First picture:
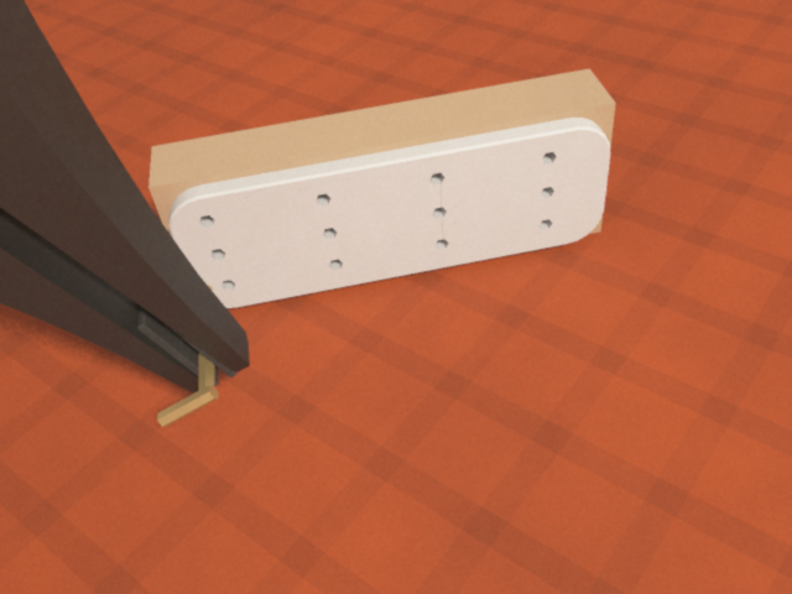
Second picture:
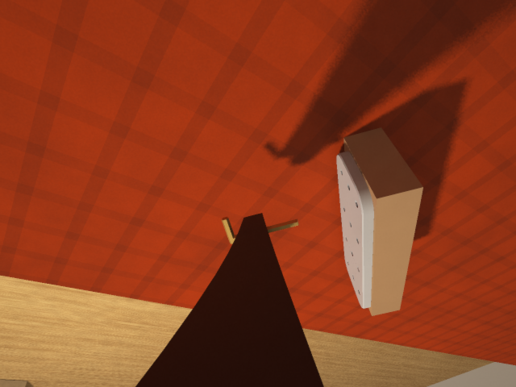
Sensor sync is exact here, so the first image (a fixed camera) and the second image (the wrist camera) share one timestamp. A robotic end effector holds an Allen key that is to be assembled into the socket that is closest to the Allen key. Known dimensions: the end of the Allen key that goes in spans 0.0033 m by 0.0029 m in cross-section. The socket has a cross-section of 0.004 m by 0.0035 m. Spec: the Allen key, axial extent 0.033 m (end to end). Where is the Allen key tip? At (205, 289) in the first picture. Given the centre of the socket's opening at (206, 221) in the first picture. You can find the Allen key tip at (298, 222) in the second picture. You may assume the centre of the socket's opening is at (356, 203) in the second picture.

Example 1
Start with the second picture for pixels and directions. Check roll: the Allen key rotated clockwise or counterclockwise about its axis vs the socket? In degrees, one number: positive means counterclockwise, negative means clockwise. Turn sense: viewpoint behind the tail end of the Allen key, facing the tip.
23.9

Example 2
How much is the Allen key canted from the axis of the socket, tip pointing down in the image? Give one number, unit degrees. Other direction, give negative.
-0.4

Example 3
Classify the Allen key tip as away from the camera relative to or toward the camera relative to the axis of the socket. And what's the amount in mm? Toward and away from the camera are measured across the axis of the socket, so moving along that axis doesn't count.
toward, 1.2 mm
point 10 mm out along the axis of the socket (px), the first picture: (207, 246)
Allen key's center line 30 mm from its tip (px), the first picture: (206, 391)
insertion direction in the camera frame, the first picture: [-0.18, -0.68, 0.72]
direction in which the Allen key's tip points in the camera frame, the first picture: [-0.18, -0.67, 0.72]
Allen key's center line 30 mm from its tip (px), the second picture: (234, 238)
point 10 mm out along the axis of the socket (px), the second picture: (334, 209)
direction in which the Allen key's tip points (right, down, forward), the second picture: [0.96, -0.26, -0.08]
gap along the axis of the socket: 27.3 mm
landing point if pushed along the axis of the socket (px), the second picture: (357, 207)
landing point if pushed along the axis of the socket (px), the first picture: (204, 215)
